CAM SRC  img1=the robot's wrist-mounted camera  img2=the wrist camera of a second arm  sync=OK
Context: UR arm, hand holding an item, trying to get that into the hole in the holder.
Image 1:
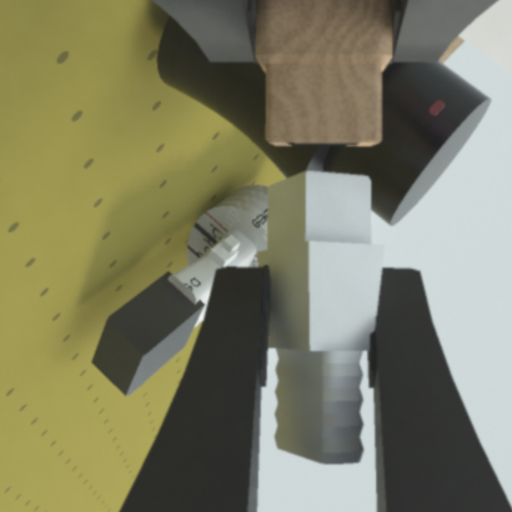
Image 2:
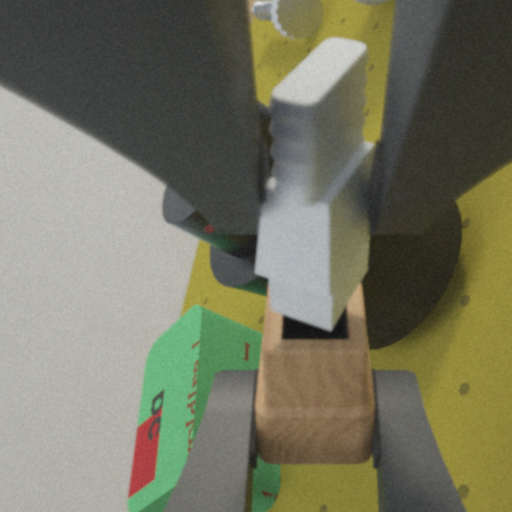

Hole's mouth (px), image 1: (323, 144)
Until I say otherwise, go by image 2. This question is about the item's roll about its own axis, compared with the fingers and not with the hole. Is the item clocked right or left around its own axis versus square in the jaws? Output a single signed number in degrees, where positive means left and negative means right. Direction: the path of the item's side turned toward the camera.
25
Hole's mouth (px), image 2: (315, 312)
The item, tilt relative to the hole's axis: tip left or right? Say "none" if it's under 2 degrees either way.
none
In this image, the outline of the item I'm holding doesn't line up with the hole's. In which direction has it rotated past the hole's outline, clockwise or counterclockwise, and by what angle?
Clockwise, 25°.
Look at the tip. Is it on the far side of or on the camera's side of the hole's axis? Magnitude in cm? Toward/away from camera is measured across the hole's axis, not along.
Camera's side, 0.2 cm
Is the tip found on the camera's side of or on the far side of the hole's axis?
Camera's side
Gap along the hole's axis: 0.6 cm
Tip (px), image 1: (317, 180)
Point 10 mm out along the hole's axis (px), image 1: (322, 210)
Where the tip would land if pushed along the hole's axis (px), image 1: (317, 143)
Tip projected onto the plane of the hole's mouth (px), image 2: (320, 320)
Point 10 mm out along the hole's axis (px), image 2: (315, 260)
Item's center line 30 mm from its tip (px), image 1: (316, 391)
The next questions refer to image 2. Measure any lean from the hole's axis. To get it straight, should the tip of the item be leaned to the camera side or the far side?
Lean it 11° to the camera side.
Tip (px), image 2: (320, 292)
